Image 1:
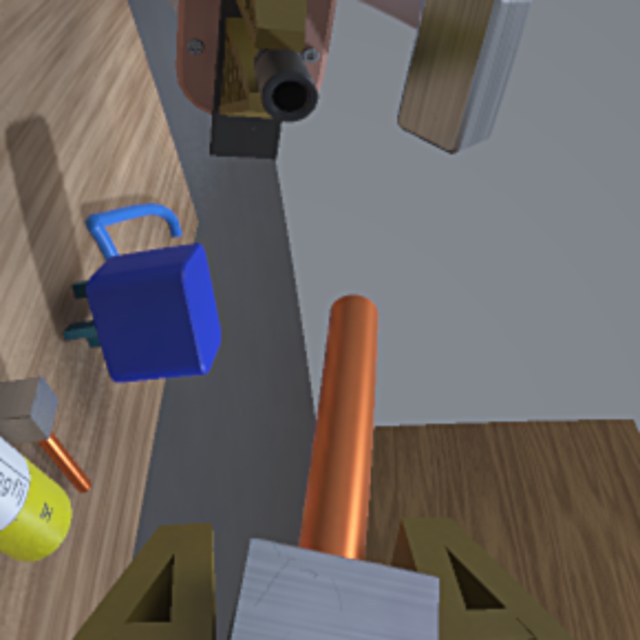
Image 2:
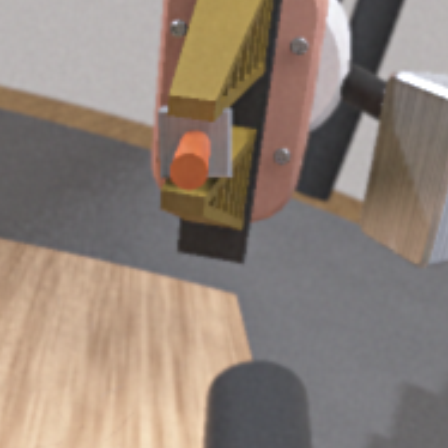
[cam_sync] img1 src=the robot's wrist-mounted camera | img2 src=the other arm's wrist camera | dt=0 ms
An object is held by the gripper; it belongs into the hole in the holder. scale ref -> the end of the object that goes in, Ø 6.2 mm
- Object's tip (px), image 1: x=354, y=314
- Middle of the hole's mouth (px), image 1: x=290, y=97
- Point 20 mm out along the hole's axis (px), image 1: x=302, y=134
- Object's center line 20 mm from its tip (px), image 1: x=344, y=424
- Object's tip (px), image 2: x=188, y=171
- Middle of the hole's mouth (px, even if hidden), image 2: x=257, y=399
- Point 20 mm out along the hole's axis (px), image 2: x=256, y=302
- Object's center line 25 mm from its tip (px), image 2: x=193, y=153
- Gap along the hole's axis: 54.9 mm
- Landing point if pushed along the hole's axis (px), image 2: x=153, y=361
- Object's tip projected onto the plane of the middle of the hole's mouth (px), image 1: x=305, y=150
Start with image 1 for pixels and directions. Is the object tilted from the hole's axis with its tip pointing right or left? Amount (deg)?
11° right
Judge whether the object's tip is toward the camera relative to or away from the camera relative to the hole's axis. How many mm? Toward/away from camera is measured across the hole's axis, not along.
11.4 mm away
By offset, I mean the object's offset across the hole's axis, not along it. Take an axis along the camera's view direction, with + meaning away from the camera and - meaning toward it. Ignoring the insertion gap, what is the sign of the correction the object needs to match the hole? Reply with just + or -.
-
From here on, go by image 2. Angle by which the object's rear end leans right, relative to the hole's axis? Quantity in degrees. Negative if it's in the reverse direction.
-1
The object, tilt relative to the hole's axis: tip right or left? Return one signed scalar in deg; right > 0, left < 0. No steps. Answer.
1
